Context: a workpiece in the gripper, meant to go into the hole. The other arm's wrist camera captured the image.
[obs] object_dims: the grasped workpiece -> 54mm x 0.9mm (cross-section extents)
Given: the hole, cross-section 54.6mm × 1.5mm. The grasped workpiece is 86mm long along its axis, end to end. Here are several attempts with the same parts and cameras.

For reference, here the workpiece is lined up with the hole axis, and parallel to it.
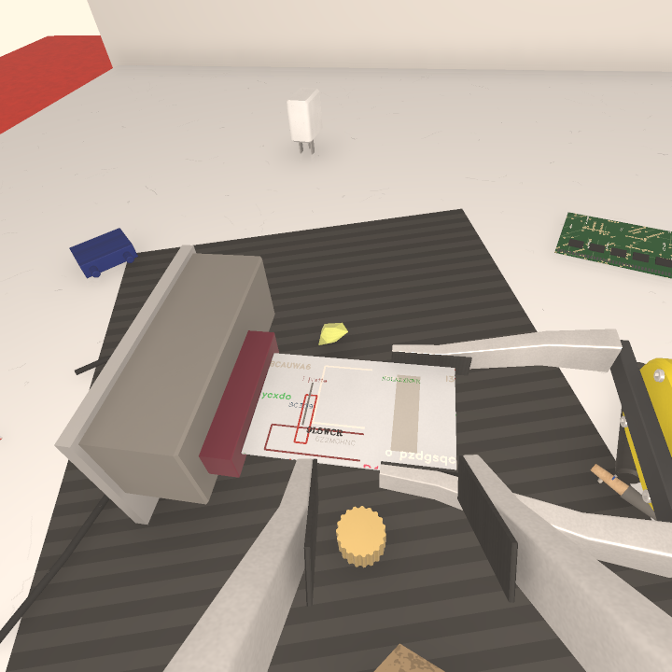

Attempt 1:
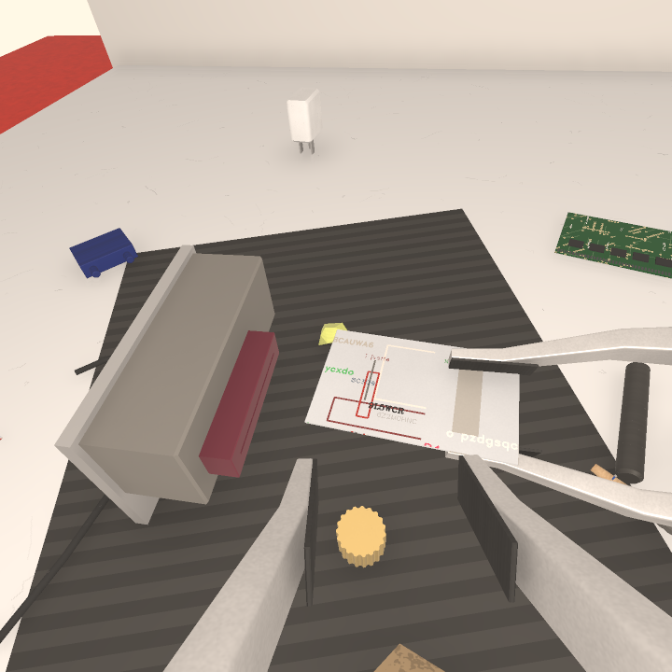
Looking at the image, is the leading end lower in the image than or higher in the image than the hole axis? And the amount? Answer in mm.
Higher, 15 mm
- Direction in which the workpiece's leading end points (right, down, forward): [-0.96, -0.15, 0.24]

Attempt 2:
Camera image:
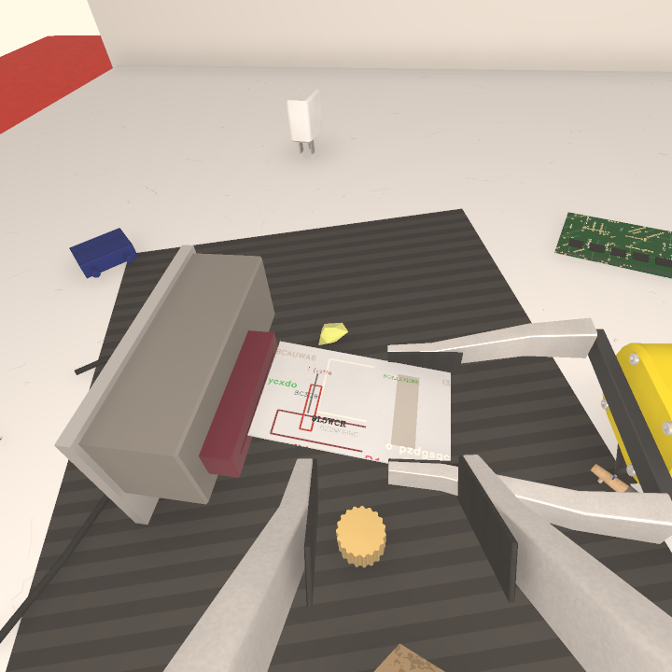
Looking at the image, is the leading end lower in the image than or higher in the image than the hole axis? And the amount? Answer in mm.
Higher, 7 mm
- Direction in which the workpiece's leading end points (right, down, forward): [-0.98, -0.18, 0.06]

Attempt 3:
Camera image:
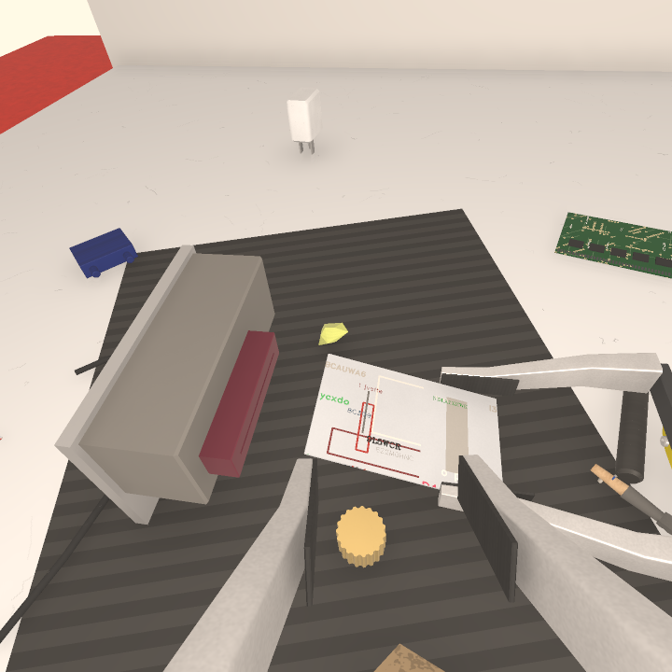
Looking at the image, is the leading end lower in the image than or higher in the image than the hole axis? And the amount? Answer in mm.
Higher, 2 mm
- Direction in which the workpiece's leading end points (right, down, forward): [-0.96, -0.26, -0.03]

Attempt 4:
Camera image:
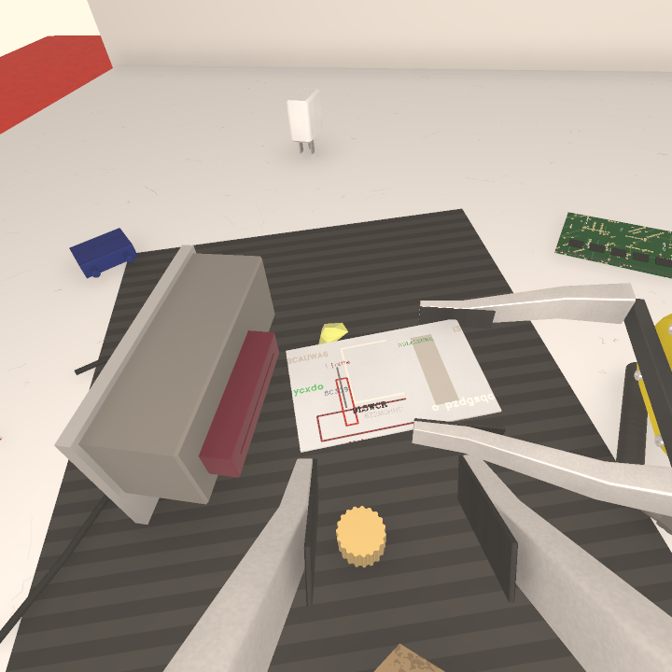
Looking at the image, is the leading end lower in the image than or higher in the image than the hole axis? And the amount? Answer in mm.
Higher, 2 mm
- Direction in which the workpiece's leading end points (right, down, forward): [-0.98, 0.19, -0.05]

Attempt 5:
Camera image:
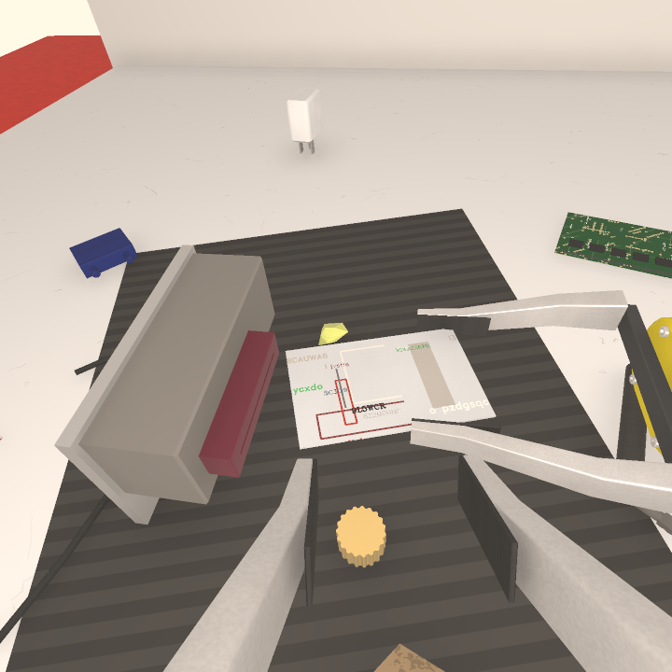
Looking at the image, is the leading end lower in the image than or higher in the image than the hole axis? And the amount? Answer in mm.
Higher, 3 mm
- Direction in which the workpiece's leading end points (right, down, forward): [-0.98, 0.14, -0.12]

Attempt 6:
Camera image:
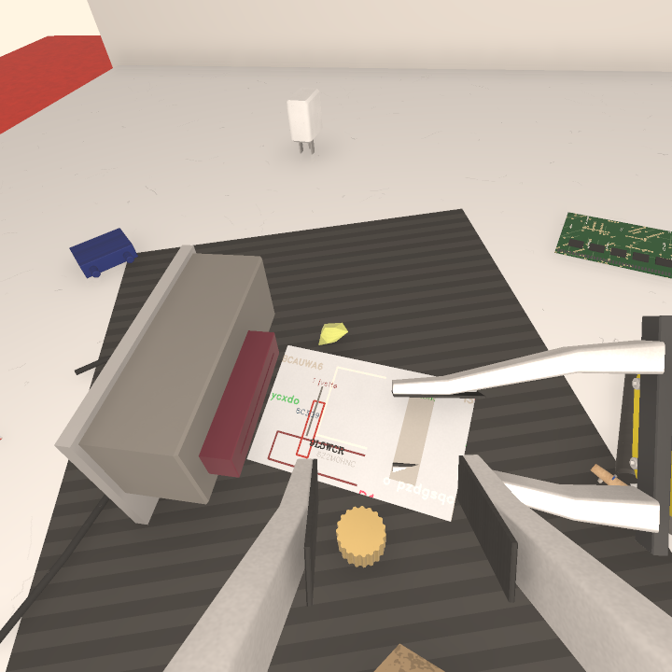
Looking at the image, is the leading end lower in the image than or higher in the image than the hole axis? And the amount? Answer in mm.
0 mm
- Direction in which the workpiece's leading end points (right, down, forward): [-0.93, -0.19, 0.31]

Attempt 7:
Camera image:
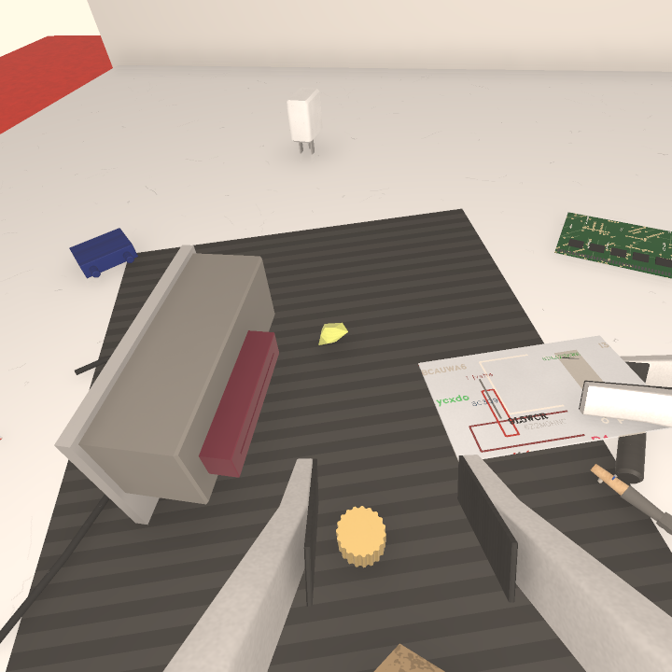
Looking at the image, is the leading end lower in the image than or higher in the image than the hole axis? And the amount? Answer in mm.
Higher, 4 mm
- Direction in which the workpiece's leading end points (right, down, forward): [-0.99, 0.15, -0.04]
